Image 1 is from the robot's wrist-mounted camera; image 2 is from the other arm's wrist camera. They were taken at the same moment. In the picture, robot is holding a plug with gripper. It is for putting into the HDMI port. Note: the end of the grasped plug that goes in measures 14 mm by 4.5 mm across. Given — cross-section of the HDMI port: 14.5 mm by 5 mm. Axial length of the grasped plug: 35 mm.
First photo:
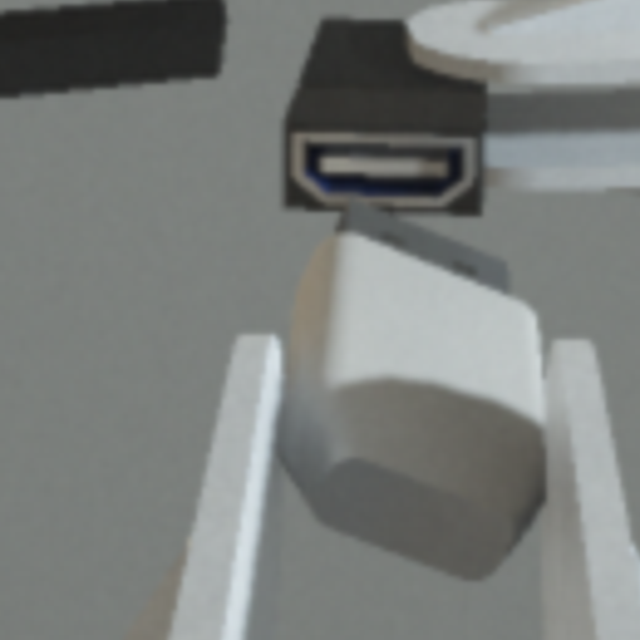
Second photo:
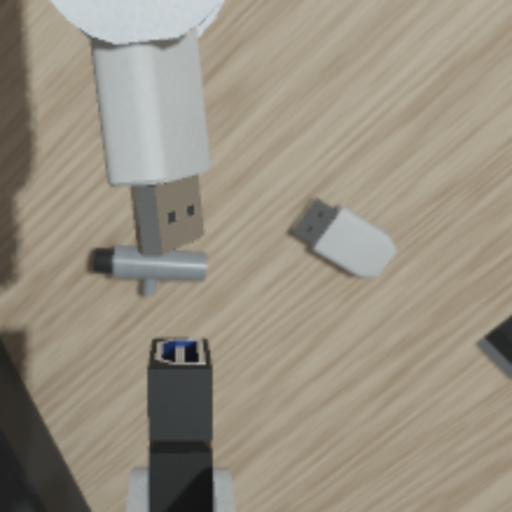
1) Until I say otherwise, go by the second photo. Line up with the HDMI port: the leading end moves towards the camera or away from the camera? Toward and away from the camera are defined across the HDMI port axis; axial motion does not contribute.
Away
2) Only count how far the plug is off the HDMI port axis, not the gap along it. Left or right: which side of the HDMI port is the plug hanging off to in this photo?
left
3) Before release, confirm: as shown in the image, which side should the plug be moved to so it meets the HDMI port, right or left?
Right
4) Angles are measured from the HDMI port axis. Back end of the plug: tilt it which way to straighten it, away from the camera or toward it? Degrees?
Away from the camera, 2°
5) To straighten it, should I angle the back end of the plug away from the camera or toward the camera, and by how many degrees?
Away from the camera, 2 degrees
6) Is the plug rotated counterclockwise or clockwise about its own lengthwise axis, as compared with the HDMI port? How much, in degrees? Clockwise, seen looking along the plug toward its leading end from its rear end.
Clockwise, 24°
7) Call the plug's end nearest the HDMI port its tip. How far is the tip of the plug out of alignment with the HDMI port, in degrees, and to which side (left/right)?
6 degrees, right
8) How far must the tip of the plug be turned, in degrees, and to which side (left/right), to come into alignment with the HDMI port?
6 degrees, left
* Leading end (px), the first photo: (417,250)
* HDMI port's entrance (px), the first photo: (383,170)
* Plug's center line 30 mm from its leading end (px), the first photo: (414,471)
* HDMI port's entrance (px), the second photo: (180,350)
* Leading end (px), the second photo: (169,246)
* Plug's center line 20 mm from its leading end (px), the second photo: (152,92)
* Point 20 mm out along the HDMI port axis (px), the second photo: (179,207)
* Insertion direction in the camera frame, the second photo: [0.01, 0.99, 0.17]
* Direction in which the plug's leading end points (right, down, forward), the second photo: [0.11, 0.97, 0.21]
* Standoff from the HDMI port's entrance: 15 mm
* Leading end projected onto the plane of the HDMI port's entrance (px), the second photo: (170,357)
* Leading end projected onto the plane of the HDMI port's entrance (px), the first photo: (425,185)
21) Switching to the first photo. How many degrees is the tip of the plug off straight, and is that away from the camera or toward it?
6°, toward the camera
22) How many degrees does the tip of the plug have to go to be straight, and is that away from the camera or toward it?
6°, away from the camera
